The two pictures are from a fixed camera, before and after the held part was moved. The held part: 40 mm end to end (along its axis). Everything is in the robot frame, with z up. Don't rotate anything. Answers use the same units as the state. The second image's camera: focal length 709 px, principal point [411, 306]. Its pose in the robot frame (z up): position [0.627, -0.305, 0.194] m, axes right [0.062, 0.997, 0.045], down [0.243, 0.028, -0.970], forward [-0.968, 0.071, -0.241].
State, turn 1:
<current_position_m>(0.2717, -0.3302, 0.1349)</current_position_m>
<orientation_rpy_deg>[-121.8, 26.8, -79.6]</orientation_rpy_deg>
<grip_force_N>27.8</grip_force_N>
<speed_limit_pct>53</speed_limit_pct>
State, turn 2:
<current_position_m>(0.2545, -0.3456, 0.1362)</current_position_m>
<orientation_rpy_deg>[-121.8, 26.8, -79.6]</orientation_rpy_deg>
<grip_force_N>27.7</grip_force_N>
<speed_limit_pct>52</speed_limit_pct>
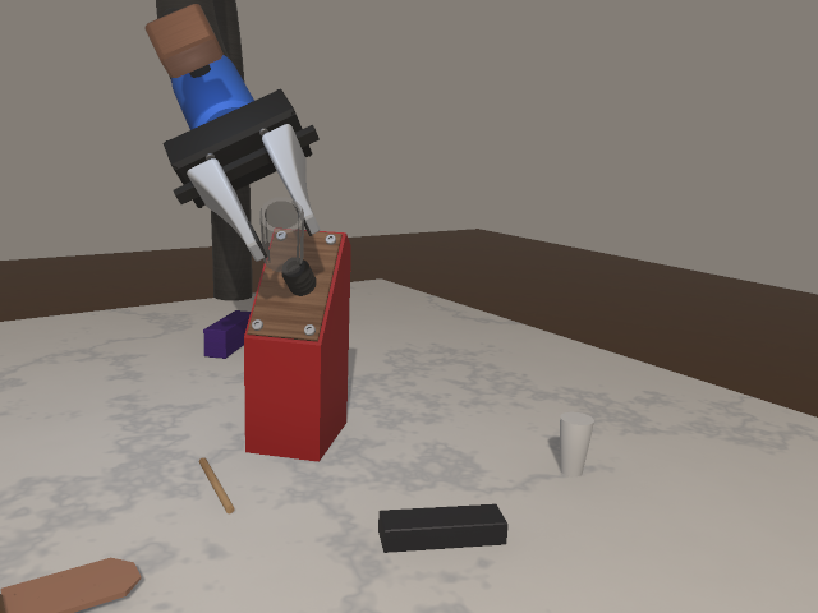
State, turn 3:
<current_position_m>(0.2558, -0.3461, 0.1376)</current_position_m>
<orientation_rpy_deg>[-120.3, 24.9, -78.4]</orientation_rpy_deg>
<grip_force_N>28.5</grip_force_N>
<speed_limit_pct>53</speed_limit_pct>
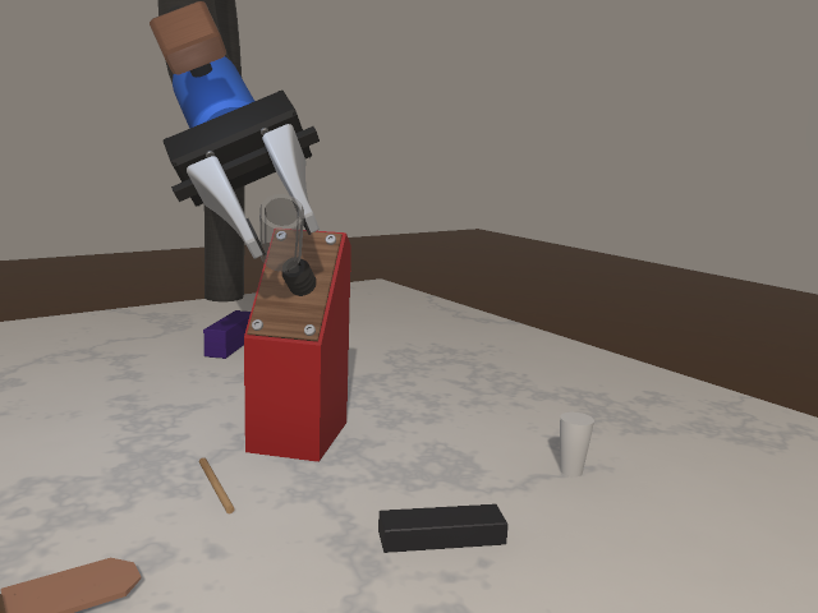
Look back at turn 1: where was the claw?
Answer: (0.2717, -0.3302, 0.1349)
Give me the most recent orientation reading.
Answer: [-120.3, 24.9, -78.4]
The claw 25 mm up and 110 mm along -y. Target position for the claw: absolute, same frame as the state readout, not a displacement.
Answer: (0.2558, -0.4561, 0.1626)
